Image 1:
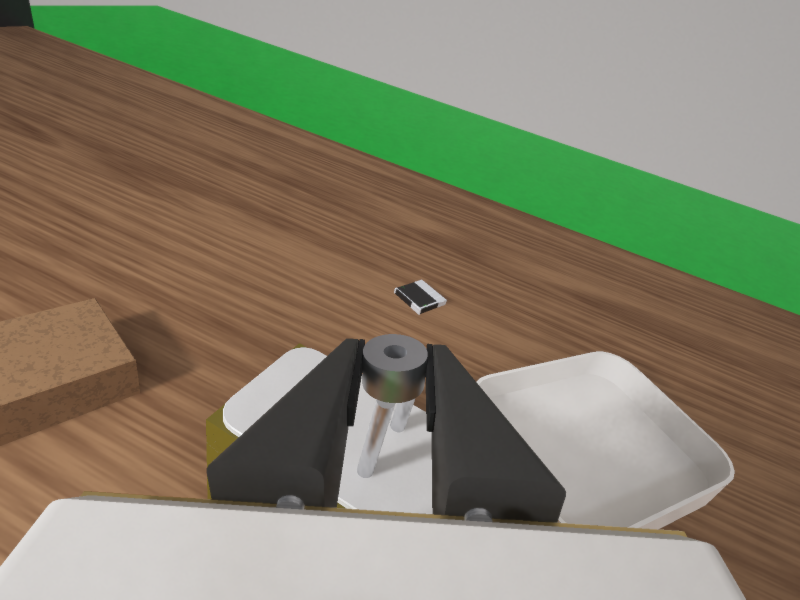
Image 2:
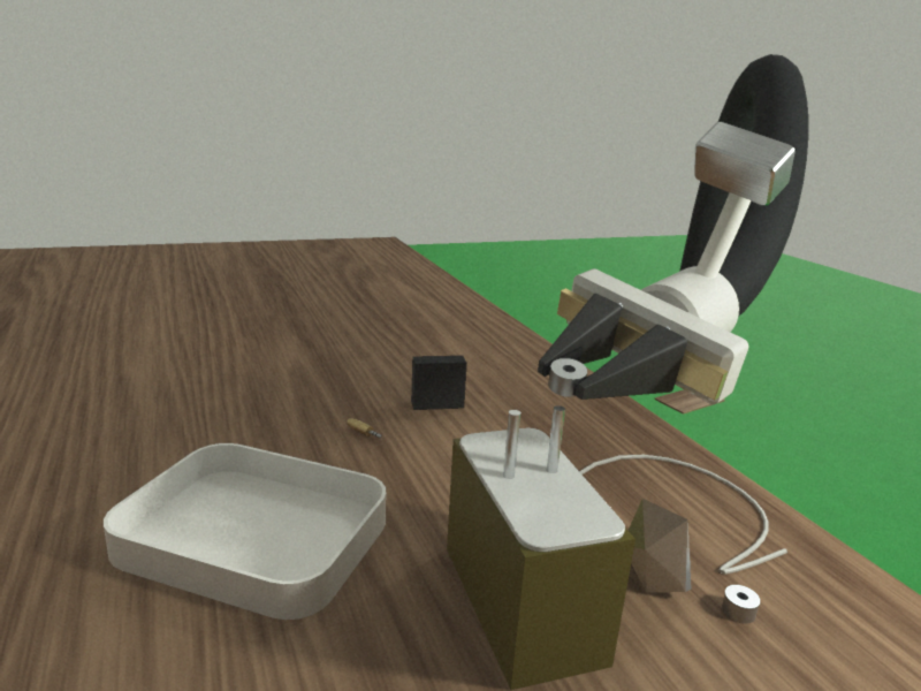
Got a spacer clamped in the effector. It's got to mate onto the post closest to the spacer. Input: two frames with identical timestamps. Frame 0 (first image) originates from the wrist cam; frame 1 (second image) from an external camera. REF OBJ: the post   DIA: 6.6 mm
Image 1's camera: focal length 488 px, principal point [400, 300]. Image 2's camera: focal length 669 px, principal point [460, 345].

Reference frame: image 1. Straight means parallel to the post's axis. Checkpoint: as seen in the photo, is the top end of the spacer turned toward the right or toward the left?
left
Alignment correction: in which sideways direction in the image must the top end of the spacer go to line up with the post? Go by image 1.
Right
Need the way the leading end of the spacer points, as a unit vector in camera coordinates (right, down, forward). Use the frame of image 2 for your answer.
[-0.07, 0.84, 0.54]
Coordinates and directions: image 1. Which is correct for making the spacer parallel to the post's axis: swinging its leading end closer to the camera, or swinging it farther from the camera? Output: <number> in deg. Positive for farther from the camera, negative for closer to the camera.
6
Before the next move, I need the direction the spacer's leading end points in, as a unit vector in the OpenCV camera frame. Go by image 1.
[-0.06, 0.88, 0.48]
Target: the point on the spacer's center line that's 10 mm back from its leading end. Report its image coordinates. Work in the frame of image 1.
[394, 357]
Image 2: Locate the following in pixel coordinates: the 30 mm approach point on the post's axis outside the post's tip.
[565, 358]
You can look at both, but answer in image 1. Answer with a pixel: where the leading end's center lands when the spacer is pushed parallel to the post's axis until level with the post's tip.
[385, 408]
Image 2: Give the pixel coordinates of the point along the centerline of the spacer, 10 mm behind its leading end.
[568, 371]
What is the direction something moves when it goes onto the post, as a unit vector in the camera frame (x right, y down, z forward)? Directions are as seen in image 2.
[-0.06, 0.93, 0.36]
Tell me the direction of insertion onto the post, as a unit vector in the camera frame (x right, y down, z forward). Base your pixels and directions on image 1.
[-0.22, 0.79, 0.58]
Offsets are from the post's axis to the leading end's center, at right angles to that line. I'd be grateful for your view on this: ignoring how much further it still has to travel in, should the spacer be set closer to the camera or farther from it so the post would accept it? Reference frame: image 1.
farther
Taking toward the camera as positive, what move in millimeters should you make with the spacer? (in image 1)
-3.3 mm
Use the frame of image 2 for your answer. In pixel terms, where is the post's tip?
[559, 408]
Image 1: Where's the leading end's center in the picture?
[393, 383]
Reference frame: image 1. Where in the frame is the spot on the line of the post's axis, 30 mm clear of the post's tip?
[405, 335]
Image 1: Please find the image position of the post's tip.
[386, 401]
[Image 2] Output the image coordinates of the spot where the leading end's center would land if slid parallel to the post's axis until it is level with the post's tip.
[563, 406]
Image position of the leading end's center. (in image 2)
[565, 386]
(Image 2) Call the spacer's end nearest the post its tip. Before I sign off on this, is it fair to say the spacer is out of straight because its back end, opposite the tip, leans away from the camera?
No
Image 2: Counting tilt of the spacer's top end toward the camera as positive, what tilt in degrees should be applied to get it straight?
-11°
